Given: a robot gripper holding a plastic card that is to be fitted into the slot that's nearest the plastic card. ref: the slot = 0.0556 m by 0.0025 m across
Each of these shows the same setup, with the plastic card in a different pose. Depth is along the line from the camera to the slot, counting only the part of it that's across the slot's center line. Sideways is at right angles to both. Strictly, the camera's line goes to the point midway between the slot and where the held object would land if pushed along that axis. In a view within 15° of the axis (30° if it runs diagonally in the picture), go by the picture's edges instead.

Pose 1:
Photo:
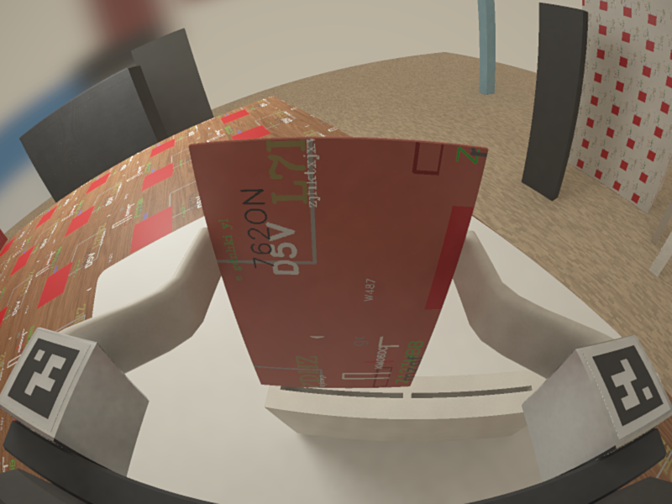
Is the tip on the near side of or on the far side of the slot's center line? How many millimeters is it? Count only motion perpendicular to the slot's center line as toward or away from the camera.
7 mm to the near side
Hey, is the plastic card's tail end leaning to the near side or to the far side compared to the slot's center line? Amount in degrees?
2° to the far side
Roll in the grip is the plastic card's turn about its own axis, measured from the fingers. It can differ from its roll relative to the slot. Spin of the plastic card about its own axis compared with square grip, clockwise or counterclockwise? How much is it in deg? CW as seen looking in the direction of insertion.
0°
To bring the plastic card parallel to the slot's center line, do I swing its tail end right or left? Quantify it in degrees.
11° left
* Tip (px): (335, 387)
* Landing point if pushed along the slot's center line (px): (345, 407)

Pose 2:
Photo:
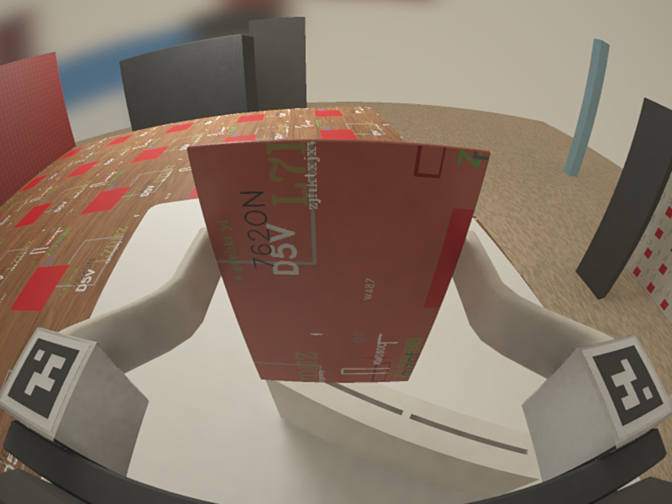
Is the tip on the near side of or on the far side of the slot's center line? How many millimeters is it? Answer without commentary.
7 mm to the near side
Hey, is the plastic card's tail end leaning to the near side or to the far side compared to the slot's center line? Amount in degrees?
2° to the near side
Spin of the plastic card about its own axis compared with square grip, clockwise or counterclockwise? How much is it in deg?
0°
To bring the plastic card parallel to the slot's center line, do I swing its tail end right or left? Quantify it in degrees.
0°
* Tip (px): (334, 381)
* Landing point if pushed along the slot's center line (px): (334, 402)

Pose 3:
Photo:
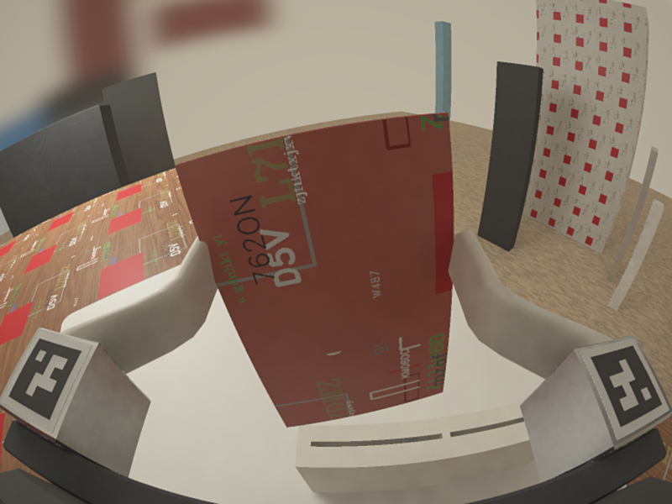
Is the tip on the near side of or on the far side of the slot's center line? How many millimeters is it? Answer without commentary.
1 mm to the near side
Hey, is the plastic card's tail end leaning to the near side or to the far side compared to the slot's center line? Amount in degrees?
6° to the far side
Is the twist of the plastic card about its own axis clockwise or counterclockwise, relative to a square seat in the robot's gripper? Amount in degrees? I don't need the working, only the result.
8° counterclockwise
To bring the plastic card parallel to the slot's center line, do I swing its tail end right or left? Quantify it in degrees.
7° right
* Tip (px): (365, 412)
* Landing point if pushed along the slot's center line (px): (364, 443)

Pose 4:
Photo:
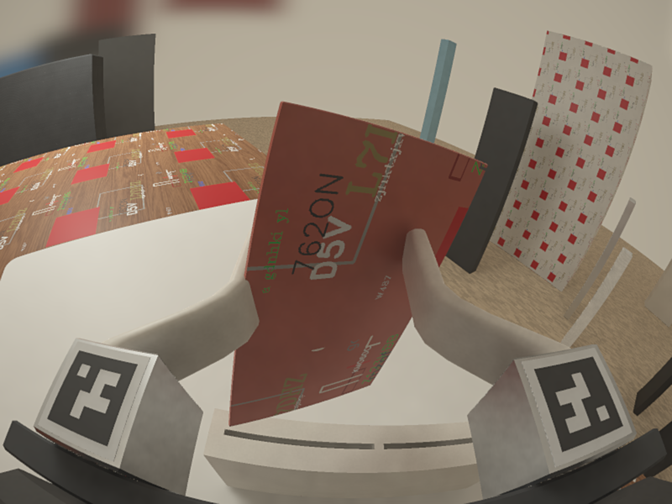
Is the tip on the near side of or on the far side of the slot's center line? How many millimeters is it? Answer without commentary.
8 mm to the far side
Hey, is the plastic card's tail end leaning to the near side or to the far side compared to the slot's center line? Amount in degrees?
5° to the far side
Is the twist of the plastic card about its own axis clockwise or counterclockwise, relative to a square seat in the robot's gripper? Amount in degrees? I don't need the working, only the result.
31° counterclockwise
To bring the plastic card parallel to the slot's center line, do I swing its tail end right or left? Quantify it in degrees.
8° left
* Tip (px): (307, 405)
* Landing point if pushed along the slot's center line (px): (304, 424)

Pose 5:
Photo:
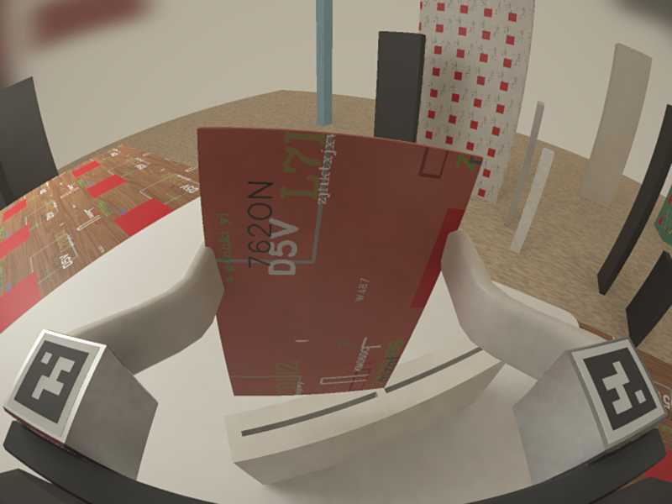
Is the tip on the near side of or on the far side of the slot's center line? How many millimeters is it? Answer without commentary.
3 mm to the far side
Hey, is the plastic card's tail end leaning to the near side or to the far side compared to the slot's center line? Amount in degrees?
2° to the far side
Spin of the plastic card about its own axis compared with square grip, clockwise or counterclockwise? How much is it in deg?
10° counterclockwise
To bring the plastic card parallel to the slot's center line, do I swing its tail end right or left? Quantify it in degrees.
8° left
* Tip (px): (311, 393)
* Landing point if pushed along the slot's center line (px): (313, 408)
